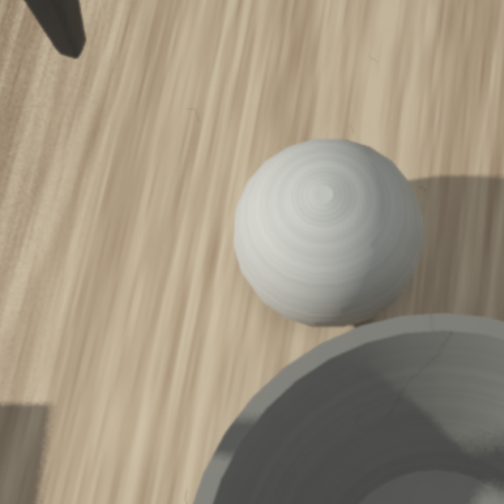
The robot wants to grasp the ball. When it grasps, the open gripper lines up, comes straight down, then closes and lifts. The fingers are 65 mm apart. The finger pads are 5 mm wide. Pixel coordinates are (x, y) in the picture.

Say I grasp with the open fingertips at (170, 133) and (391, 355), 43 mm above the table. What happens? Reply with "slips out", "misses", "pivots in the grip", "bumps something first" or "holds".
misses
